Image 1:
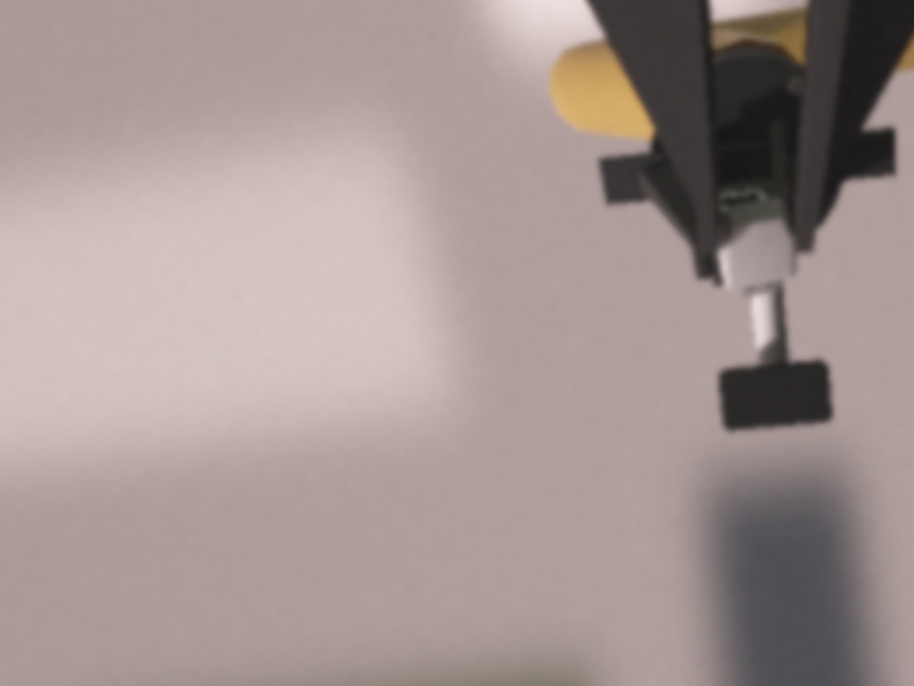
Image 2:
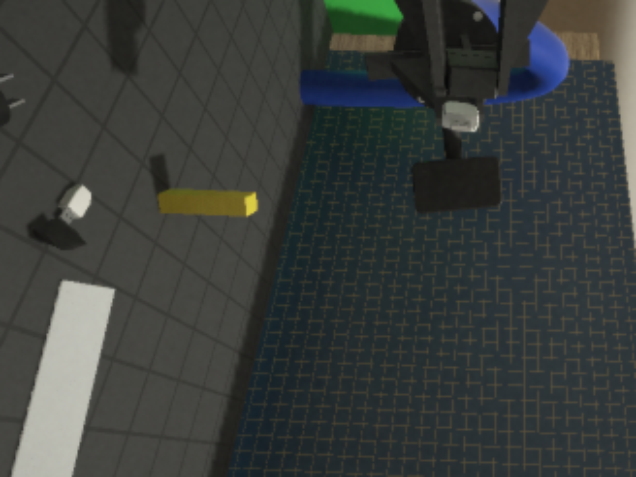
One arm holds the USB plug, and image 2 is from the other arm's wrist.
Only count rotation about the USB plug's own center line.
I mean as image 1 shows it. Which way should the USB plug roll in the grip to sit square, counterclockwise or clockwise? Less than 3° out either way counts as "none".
Clockwise

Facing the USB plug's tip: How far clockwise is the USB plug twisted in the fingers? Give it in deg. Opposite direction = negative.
+12.2
